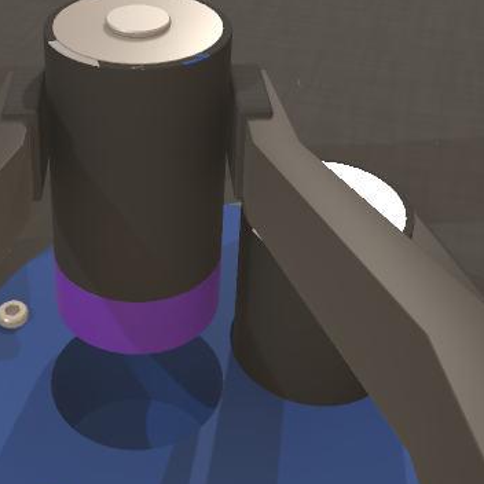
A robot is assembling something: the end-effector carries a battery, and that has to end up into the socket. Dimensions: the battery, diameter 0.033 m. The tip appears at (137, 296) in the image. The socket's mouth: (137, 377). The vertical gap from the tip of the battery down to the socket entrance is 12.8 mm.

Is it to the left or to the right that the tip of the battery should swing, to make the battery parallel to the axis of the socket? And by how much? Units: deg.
0 degrees
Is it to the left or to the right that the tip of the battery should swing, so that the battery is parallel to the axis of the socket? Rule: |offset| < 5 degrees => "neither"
neither
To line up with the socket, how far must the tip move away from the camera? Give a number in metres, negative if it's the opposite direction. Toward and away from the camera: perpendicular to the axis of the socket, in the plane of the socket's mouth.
-0.009
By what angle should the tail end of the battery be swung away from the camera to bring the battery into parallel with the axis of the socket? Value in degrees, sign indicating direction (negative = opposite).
-2
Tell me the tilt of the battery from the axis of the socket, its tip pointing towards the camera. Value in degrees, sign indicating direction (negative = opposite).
+2
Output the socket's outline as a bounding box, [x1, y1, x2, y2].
[51, 315, 222, 449]
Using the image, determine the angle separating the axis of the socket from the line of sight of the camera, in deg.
42 degrees
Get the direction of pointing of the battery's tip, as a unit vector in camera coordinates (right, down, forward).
[-0.01, 0.89, 0.45]
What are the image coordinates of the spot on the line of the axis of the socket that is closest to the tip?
(136, 330)
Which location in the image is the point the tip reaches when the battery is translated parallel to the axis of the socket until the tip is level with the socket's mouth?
(137, 342)
